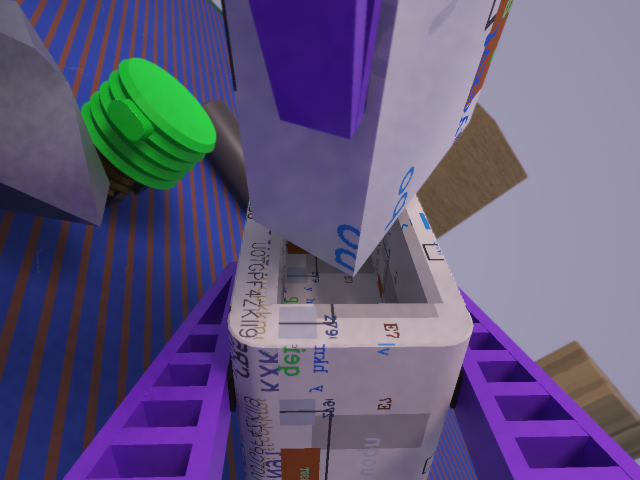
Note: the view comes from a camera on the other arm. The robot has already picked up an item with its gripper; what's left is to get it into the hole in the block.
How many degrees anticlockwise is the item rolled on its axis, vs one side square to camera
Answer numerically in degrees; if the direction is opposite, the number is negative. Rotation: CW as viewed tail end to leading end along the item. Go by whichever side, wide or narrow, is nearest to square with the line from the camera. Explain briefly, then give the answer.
Across its leading end, its midline runs from (329, 148) to (415, 189)
Square to the camera, that would run from (322, 161) to (421, 176)
So it's rolled about 24° clockwise
Answer: -24

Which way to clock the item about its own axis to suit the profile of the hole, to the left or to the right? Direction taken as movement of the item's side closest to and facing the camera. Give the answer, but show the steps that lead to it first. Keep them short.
Across its leading end, its midline runs from (329, 148) to (415, 189)
Matched to the hole, that would run from (321, 168) to (420, 168)
So it's rolled about 36° to the left
Answer: right

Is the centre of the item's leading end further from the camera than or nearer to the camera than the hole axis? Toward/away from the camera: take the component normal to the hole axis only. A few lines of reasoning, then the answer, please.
Leading end at (371, 168), hole at (340, 212)
Gap along the axis ≈ 10.1 mm
Pushed straight in, it lands at (367, 205)
Its miss has a component of 8.8 px further from the camera
Scale that way ≈ 2.03 px/mm
Offset = 8.8 / 2.03 = 4.3 mm
Answer: further

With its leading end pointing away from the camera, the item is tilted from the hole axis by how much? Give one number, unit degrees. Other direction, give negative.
+19

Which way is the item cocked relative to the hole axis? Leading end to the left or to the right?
left

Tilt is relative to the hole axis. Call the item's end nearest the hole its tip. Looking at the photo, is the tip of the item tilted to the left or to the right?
To the left.

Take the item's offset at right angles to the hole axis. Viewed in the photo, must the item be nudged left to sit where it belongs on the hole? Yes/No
Yes

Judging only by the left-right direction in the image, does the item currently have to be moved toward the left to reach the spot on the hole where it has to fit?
Yes
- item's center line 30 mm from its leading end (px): (390, 50)
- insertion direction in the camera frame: [-0.03, 0.83, 0.56]
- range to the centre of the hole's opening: 11.0 cm
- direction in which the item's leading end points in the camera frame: [-0.03, 0.59, 0.80]
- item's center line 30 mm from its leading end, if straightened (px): (385, 30)
